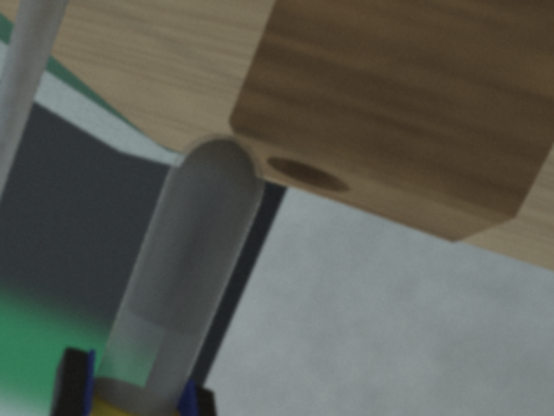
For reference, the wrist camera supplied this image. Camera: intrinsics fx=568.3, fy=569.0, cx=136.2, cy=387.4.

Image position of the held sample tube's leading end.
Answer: (233, 138)

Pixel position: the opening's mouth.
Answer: (307, 175)

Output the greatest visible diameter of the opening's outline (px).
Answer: 88

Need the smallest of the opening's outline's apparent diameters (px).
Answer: 19

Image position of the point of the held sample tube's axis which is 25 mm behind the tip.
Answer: (190, 249)

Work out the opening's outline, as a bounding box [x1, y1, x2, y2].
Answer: [266, 157, 349, 192]

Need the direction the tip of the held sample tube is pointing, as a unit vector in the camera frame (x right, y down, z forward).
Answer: [0.34, -0.89, -0.28]

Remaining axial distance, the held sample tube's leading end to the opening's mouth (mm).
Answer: 2.4 mm

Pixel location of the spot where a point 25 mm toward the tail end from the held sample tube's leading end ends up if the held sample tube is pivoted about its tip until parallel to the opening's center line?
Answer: (189, 249)

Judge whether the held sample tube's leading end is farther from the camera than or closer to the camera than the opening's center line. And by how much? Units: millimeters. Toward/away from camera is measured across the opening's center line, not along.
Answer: 20.6 mm closer

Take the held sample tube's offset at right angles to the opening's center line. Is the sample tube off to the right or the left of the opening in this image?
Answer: The left

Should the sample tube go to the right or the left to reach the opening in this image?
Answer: The right

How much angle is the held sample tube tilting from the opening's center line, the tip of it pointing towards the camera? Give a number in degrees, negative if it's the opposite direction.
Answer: 3

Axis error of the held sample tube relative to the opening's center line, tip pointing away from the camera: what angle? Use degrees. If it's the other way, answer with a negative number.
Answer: -3
